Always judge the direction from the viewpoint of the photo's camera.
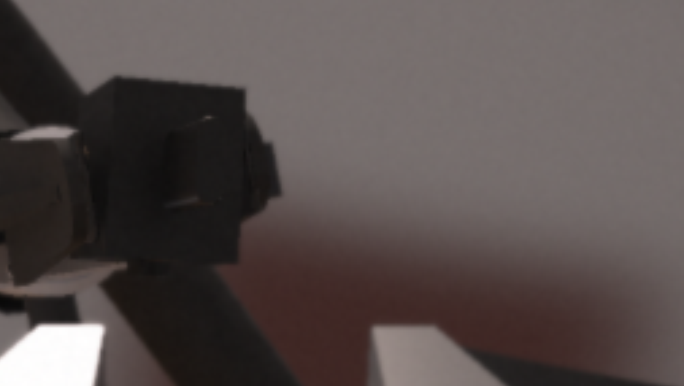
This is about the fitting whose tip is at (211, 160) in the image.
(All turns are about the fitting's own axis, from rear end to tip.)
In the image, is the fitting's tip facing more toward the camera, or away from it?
toward
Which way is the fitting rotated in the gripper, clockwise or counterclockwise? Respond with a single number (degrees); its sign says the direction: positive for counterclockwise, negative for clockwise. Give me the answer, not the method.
-13
